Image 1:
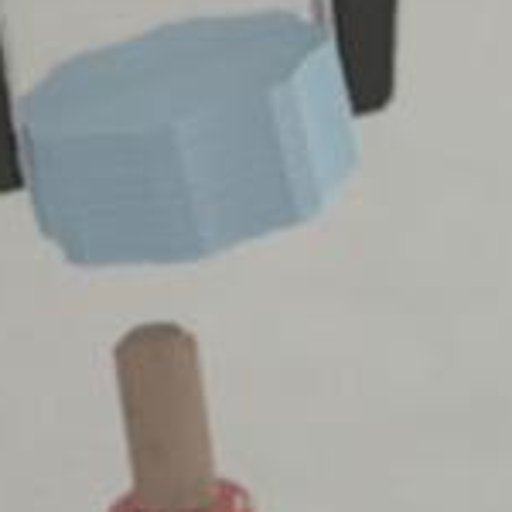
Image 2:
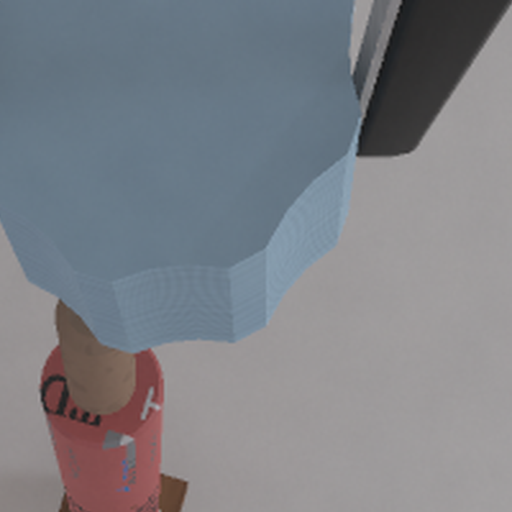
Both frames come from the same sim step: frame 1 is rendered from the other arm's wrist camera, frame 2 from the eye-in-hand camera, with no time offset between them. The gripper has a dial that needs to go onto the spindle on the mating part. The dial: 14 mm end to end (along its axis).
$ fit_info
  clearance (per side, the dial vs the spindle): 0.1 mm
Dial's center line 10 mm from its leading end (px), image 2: [165, 116]
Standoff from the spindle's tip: 10.7 mm
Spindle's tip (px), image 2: [93, 310]

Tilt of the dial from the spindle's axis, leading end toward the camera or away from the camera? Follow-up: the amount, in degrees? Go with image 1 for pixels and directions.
1 deg away

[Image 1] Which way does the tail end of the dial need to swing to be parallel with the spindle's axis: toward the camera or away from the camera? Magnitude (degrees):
1 deg away
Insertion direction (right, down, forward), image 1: [0.15, 0.92, 0.36]
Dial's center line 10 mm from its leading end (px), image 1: [176, 111]
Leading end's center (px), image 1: [200, 198]
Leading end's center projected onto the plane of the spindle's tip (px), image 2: [172, 243]
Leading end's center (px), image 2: [175, 184]
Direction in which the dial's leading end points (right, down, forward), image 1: [0.27, 0.89, 0.37]
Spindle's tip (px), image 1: [152, 332]
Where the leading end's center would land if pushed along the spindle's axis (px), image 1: [212, 292]
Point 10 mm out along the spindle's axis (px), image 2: [88, 261]

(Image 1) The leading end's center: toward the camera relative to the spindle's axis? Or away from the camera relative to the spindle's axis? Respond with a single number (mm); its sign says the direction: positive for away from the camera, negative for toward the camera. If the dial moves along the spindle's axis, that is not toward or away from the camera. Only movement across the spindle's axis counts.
9.1

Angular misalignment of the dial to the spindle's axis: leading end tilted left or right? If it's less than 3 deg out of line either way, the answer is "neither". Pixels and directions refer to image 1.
Right

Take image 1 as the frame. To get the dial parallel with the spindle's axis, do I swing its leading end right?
No
